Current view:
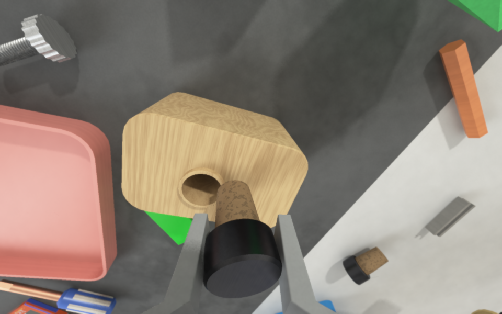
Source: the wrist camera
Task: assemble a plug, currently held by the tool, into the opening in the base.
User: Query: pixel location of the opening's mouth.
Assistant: (201, 190)
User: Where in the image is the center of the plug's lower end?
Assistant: (233, 192)
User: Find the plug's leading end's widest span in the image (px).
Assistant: 33
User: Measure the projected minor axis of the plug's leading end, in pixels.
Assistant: 24
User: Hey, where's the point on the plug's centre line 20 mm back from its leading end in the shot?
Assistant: (238, 230)
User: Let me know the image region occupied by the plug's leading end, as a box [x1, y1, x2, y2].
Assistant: [217, 180, 249, 204]
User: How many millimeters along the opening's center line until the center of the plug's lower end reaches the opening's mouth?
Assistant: 3 mm
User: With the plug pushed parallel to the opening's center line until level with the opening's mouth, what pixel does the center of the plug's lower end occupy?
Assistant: (233, 188)
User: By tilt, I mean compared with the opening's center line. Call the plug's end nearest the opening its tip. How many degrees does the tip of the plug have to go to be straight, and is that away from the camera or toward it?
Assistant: 5.7°, away from the camera
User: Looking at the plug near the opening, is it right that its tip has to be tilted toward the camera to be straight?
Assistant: No
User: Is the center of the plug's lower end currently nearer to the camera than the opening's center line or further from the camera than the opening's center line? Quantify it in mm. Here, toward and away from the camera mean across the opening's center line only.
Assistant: 2 mm nearer
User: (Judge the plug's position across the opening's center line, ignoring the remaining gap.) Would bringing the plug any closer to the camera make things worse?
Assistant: Yes
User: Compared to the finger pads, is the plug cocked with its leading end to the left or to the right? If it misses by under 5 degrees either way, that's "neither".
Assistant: left
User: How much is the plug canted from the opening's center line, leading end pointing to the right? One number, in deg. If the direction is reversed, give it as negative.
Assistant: -5.2
